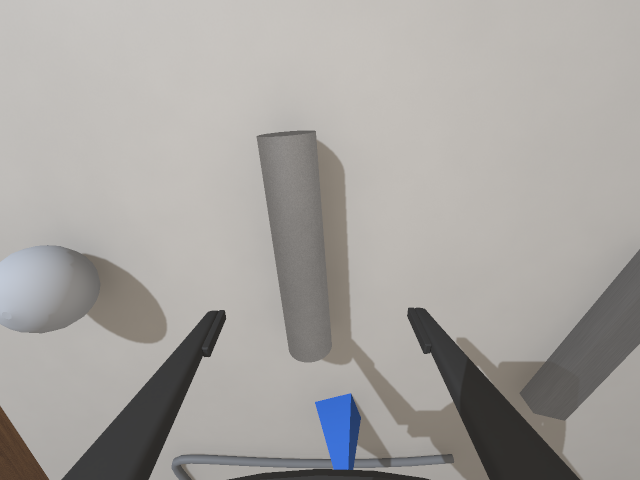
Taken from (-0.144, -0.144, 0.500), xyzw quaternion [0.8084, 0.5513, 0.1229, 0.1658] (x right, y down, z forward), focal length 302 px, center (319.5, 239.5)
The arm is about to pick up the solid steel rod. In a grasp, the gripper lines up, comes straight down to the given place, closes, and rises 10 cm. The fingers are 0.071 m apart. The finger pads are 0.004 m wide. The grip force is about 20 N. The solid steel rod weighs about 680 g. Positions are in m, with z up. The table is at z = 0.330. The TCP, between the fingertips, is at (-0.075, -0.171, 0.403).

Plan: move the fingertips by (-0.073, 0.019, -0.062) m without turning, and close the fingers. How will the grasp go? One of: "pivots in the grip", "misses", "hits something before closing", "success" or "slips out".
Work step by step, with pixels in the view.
Open fingertips: (223, 103) and (371, 103)
Their height above the table: 0.011 m
Way in: clear.
Between the pads: nothing. They close 0.010 m to the side of it.
Answer: misses
